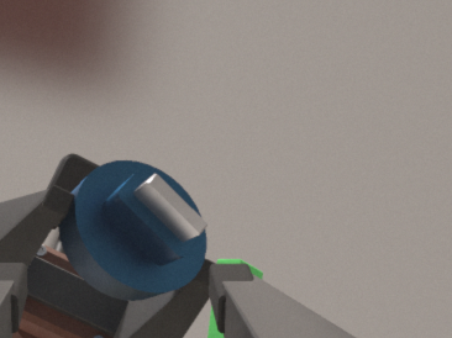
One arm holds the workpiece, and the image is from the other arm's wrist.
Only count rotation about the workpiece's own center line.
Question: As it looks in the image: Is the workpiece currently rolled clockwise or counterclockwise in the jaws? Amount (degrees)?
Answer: clockwise, 19°
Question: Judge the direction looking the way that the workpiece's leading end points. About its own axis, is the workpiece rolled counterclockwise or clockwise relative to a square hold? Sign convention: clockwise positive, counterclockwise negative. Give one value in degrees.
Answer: -19
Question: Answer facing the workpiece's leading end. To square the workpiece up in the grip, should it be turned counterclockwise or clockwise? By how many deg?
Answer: counterclockwise, 19°
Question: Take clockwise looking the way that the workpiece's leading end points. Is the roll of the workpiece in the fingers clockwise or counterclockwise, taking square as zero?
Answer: counterclockwise
